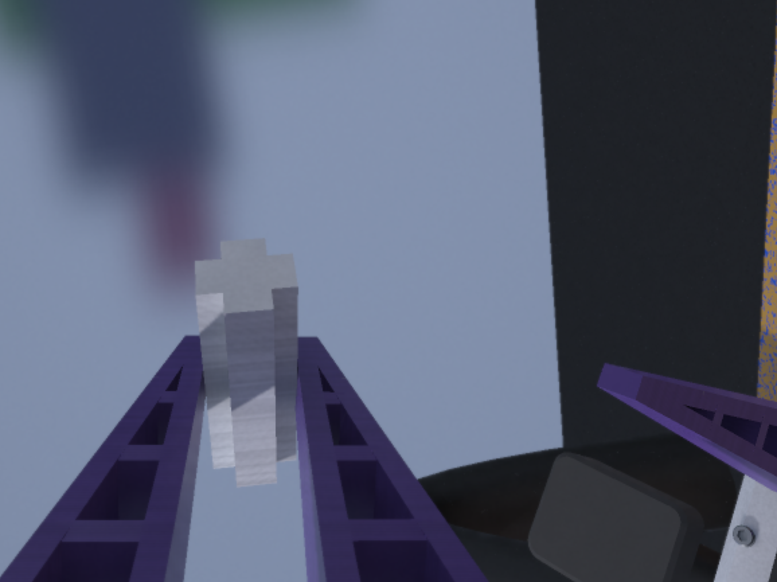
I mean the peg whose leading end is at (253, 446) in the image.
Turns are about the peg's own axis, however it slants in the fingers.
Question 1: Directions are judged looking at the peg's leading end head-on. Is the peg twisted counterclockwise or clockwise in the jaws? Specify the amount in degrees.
Clockwise, 5 degrees
